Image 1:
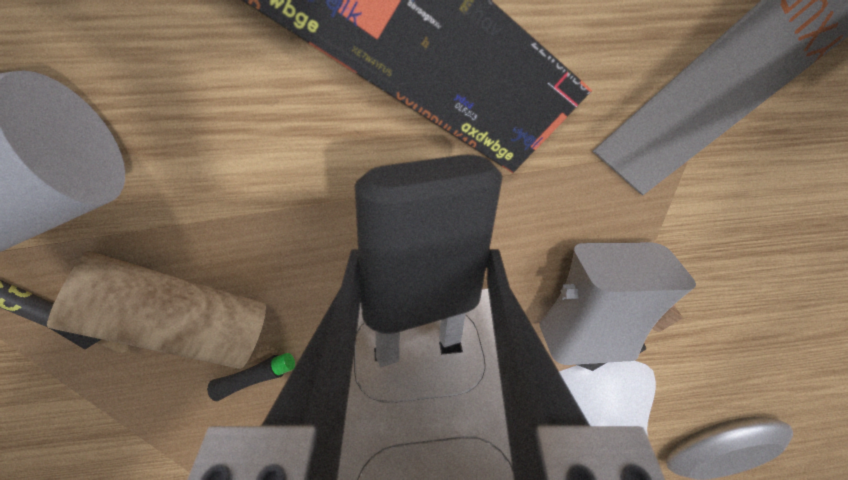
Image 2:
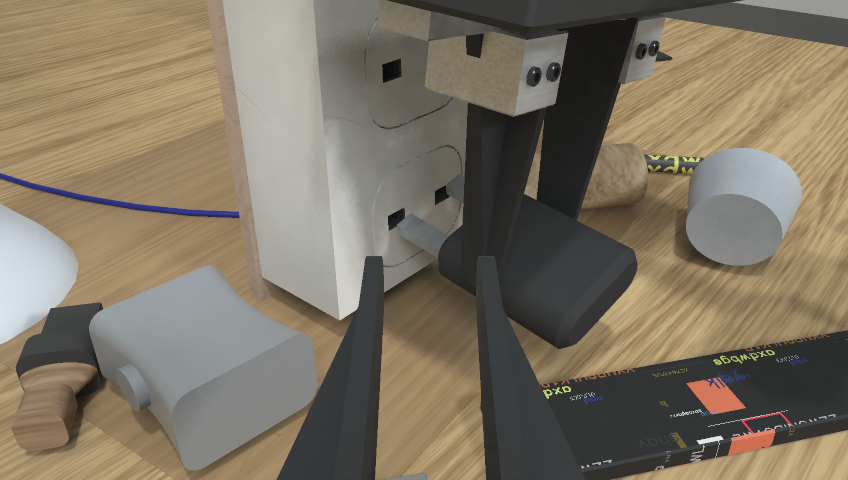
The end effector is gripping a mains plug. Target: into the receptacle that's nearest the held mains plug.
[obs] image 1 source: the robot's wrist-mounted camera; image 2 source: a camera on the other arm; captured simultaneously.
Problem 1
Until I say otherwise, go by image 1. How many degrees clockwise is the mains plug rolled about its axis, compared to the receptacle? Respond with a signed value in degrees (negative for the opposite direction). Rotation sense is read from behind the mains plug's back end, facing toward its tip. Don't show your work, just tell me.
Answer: -16
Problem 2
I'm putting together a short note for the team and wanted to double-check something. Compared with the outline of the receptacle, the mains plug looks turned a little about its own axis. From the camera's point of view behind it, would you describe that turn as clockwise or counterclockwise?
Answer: Counterclockwise
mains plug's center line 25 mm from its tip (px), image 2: [489, 237]
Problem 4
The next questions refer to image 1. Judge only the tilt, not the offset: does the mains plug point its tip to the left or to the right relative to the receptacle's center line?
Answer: left
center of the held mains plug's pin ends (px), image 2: [428, 202]
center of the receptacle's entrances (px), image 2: [420, 206]
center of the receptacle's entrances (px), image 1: [418, 350]
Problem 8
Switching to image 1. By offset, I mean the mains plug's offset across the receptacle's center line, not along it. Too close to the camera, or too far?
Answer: Too close.
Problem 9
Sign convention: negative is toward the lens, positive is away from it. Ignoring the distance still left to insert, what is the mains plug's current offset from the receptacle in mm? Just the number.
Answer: -2.4
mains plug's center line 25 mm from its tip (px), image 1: [423, 294]
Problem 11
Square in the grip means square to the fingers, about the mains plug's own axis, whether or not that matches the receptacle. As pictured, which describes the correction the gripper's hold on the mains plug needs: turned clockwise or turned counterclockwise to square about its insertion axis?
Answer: It needs to be turned clockwise.
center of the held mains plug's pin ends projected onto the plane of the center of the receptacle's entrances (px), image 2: [419, 199]
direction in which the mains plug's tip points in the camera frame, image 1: [-0.05, 0.81, 0.59]
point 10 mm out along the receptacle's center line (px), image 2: [444, 215]
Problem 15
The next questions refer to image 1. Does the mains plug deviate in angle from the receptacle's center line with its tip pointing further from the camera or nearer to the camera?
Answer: nearer
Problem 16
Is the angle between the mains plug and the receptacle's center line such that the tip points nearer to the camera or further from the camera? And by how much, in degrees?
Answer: 6 degrees nearer
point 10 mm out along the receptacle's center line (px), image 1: [418, 332]
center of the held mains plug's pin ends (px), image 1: [419, 350]
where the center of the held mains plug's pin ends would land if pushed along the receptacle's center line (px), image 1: [419, 356]
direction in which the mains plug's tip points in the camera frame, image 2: [-0.72, -0.43, 0.54]
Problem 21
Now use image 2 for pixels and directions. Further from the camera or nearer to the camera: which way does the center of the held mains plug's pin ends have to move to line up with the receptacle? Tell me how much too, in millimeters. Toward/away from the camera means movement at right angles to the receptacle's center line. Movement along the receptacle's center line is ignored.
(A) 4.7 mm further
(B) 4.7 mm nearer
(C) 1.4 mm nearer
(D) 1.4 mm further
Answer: D
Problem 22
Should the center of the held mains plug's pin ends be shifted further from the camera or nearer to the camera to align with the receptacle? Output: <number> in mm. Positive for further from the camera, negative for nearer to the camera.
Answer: 1.4
